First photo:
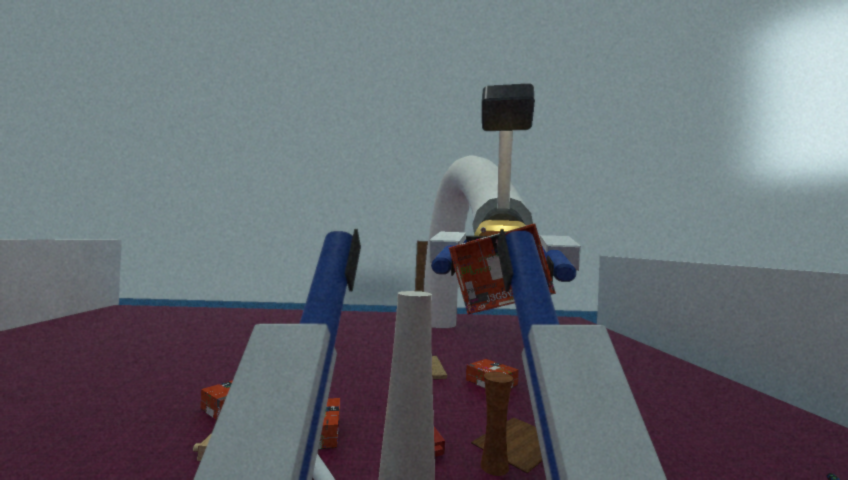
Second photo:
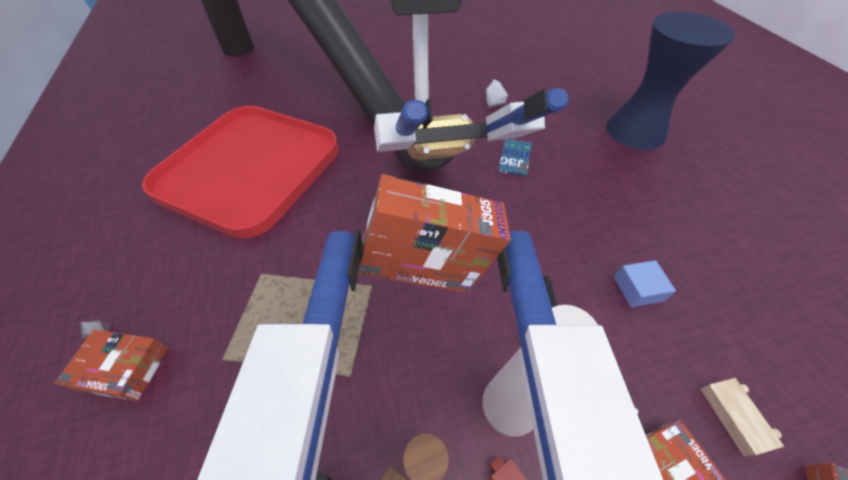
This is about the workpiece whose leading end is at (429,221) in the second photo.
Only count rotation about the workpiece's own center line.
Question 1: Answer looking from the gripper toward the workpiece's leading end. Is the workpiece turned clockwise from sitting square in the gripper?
yes

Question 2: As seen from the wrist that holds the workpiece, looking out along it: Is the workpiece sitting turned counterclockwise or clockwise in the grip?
clockwise

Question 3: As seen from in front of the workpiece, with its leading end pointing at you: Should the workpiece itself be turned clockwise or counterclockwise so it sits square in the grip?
clockwise

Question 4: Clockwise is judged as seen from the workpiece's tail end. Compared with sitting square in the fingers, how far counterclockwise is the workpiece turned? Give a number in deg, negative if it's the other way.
-18
